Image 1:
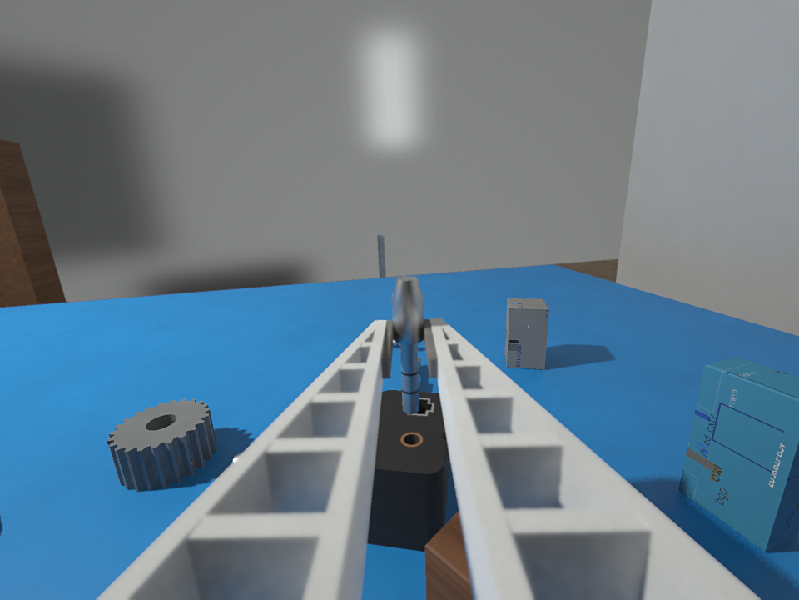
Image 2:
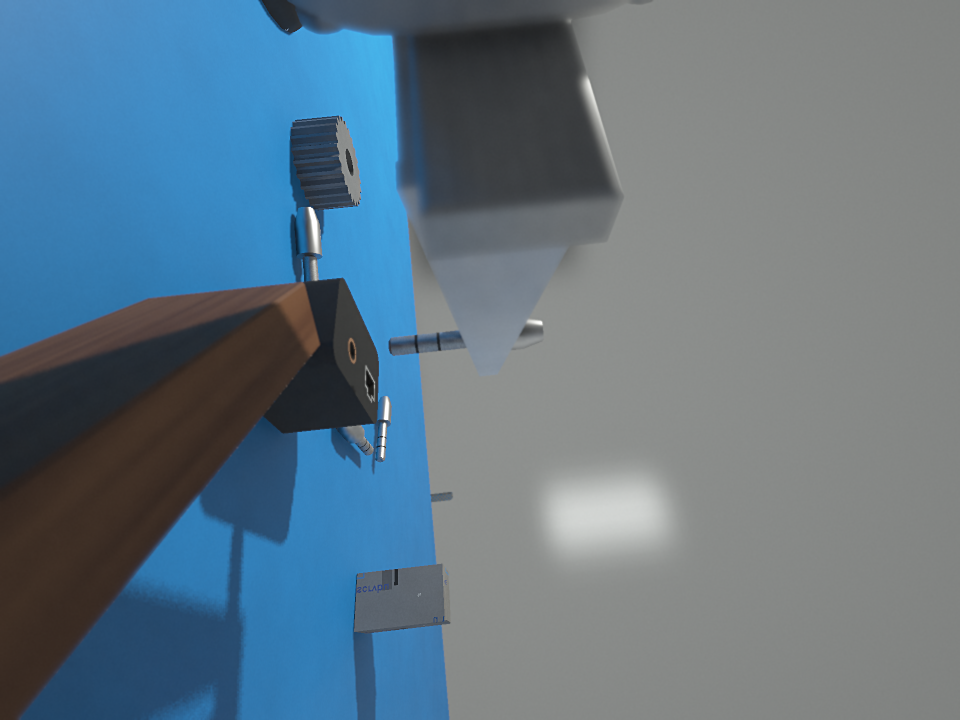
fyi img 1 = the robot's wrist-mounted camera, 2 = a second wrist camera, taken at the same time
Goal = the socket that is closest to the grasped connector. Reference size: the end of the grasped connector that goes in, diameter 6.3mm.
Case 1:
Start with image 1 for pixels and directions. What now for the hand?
It's lined up and straight, so slide it straight in.
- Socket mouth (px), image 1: (411,439)
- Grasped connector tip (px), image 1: (411,410)
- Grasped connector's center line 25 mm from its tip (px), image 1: (409,351)
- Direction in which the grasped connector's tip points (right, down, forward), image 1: [0.04, 0.96, 0.27]
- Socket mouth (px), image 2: (352,350)
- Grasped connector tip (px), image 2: (389,347)
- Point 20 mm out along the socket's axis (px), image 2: (410,344)
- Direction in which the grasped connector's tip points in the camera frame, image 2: [-0.99, 0.11, -0.02]
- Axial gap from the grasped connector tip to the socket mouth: 12.9 mm
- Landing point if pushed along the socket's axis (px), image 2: (352,351)
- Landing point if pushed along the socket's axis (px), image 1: (411,439)
